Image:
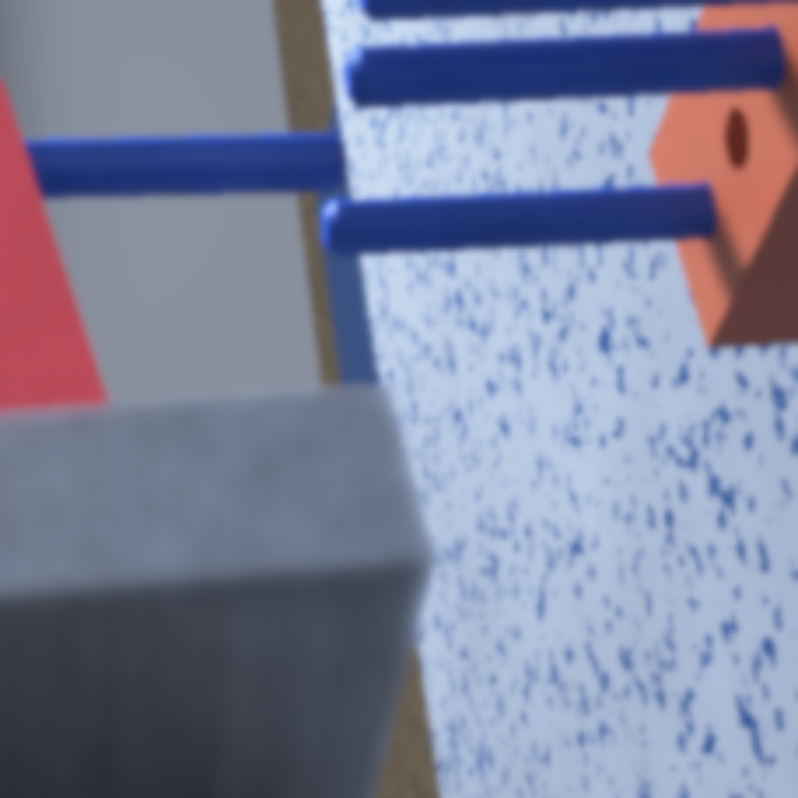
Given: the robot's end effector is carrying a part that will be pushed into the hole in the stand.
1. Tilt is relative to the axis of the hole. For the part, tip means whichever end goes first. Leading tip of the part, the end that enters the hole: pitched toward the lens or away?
Toward the lens

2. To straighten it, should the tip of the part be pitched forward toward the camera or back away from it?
The tip should be pitched back away from the camera.

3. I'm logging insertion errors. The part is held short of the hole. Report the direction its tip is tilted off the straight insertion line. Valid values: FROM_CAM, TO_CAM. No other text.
TO_CAM
